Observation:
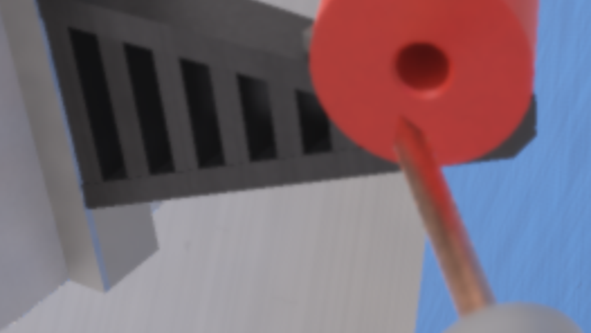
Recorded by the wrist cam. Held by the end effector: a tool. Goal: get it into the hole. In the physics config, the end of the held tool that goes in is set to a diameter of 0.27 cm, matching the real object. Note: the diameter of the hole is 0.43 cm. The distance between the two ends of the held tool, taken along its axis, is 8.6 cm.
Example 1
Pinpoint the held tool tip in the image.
x=400, y=117
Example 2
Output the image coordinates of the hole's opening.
x=422, y=69
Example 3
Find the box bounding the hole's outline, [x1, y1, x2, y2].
[395, 45, 449, 94]
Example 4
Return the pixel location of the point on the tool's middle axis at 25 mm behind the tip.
x=477, y=307
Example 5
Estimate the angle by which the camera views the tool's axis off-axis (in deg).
32°
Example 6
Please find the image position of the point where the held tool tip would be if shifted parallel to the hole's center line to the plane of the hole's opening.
x=405, y=87
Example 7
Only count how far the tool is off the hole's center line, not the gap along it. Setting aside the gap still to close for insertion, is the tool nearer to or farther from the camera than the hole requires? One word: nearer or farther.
farther
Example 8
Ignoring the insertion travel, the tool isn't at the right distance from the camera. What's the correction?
Bring it closer to the camera.
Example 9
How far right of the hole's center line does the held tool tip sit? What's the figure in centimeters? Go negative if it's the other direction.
-0.11
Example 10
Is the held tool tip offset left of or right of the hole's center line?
left
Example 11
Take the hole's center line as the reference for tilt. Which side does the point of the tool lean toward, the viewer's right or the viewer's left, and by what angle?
The viewer's left, 17°
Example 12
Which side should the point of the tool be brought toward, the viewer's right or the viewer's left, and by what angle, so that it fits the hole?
The viewer's right, 17°
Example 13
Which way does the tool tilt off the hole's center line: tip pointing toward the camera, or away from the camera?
away
